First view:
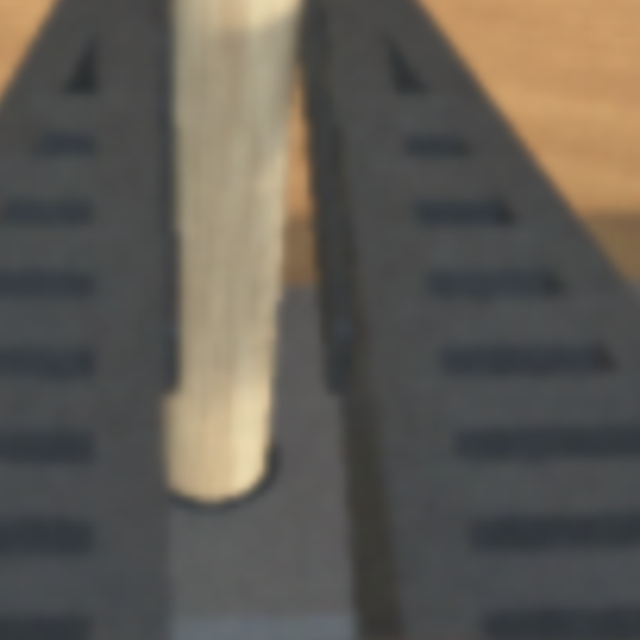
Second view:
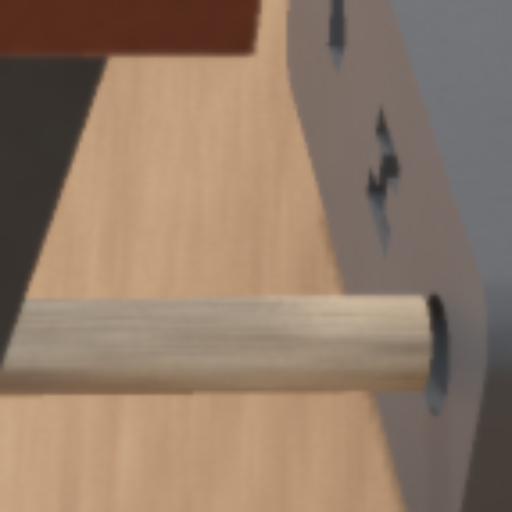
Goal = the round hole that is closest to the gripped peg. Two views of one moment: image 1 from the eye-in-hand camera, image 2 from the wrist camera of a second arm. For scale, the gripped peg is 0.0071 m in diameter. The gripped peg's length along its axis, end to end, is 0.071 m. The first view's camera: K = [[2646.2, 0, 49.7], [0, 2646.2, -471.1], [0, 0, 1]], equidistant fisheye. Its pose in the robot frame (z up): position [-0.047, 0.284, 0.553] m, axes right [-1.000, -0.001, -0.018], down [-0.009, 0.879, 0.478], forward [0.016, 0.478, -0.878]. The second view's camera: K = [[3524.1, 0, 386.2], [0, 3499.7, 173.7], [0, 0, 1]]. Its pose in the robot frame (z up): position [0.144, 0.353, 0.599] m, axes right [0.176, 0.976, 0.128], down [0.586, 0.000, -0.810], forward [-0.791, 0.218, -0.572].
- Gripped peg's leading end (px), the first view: (208, 456)
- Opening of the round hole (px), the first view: (207, 457)
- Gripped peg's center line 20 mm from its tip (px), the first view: (222, 232)
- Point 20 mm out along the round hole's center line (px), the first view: (220, 236)
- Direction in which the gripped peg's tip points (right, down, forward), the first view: [0.00, 0.88, 0.48]
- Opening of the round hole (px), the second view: (434, 354)
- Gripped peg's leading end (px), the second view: (420, 343)
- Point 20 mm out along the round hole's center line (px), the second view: (169, 357)
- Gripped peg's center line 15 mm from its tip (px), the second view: (220, 345)
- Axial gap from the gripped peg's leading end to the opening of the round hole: 1.3 mm
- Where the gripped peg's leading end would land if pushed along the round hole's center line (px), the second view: (437, 343)
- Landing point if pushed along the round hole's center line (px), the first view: (207, 469)
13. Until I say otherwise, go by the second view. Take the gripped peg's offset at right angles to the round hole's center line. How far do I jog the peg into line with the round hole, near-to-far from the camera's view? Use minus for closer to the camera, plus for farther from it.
+0.7 mm
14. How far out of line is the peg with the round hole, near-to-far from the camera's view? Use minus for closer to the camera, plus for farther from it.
-0.7 mm
